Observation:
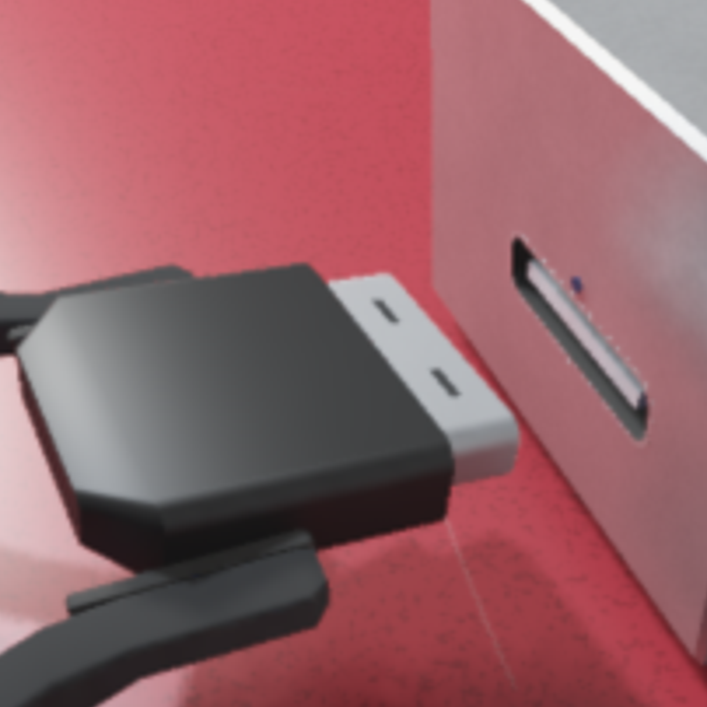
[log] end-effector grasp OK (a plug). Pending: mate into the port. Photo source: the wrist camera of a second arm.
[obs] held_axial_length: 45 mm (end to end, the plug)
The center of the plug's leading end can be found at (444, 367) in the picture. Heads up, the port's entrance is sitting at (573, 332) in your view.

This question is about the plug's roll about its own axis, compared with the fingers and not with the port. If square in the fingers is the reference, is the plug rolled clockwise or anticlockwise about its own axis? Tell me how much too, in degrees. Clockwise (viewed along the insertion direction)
0.5 deg anticlockwise
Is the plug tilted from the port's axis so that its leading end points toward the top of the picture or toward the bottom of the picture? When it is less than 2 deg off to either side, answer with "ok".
down
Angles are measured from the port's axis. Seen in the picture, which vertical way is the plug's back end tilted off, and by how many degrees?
Up, 4.1°
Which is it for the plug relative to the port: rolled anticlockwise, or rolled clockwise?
anticlockwise
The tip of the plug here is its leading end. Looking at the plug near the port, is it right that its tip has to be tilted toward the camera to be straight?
Yes
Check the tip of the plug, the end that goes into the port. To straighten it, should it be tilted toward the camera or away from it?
Toward the camera
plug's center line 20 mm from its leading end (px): (280, 398)
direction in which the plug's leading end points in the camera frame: [0.90, -0.18, 0.39]
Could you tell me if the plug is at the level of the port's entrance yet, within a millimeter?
no
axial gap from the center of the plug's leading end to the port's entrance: 16.4 mm
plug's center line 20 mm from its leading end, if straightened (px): (276, 412)
